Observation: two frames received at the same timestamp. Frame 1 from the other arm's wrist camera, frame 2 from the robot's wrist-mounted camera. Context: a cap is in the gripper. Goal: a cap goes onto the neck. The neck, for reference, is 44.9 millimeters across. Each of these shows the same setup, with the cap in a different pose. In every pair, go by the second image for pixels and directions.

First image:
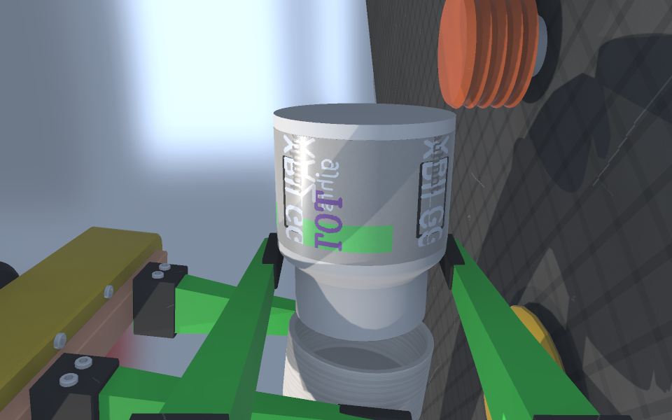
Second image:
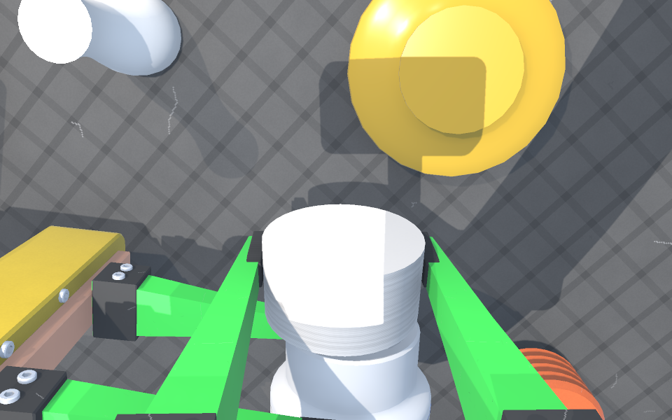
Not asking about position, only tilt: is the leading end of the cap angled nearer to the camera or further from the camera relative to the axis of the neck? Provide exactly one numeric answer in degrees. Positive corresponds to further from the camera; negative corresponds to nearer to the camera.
6

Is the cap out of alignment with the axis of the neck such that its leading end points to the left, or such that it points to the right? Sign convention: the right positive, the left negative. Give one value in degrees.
0

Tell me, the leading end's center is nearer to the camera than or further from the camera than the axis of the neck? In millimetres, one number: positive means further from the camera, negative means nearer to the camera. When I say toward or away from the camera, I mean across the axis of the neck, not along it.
0

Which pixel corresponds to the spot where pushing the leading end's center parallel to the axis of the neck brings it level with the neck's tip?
(341, 322)

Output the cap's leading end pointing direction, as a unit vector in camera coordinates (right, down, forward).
[-0.02, 0.91, 0.40]

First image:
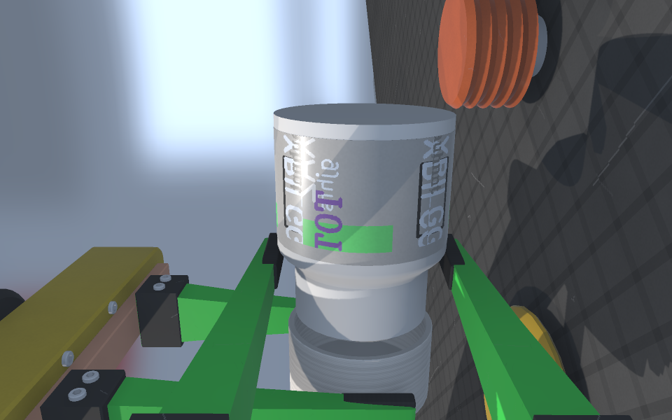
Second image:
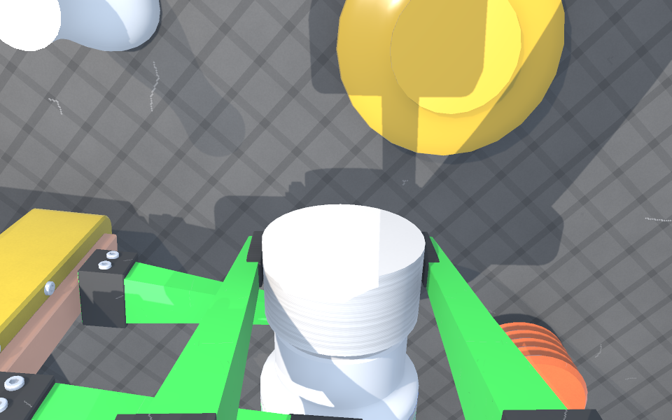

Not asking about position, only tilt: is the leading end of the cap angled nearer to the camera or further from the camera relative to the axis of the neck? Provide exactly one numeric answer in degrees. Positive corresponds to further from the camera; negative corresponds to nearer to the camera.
0

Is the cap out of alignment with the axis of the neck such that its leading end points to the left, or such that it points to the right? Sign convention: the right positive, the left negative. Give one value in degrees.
0

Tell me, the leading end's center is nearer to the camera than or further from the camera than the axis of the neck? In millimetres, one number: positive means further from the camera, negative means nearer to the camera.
0

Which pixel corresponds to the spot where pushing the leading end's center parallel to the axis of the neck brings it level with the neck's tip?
(341, 316)

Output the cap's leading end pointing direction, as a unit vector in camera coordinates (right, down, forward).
[-0.02, 0.91, 0.40]
